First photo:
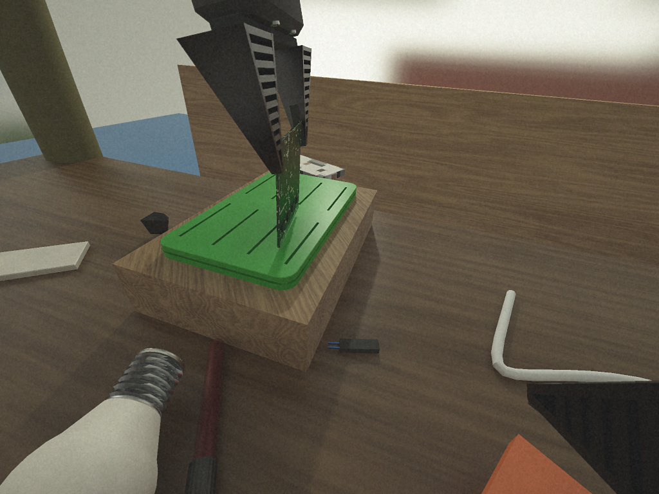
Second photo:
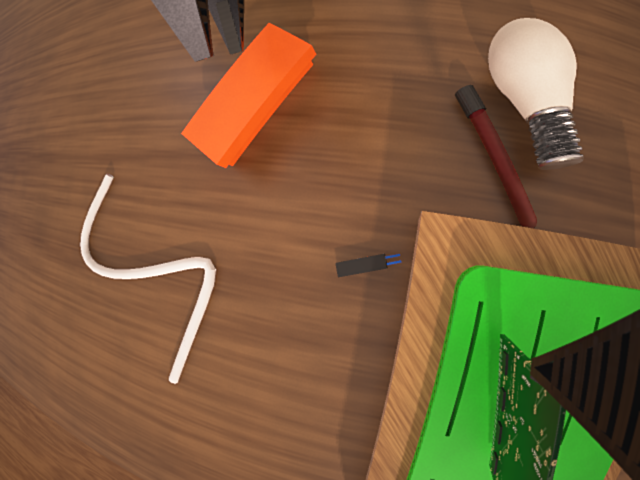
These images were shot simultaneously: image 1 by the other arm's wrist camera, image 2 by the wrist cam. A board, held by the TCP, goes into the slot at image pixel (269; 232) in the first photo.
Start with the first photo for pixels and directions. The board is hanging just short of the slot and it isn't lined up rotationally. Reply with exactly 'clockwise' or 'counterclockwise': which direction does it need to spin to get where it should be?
clockwise

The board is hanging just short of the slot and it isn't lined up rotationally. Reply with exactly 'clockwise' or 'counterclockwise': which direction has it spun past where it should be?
counterclockwise

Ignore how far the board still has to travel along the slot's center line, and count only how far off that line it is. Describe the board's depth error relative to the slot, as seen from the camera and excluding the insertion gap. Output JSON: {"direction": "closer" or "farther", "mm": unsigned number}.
{"direction": "farther", "mm": 3.7}

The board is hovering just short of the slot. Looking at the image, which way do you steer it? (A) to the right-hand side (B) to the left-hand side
B

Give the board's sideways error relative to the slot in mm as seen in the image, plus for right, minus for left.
+14.5 mm

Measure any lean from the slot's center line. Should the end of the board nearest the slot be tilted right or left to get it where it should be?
right

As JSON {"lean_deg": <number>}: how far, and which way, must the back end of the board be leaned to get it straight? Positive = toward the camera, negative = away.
{"lean_deg": -2.6}
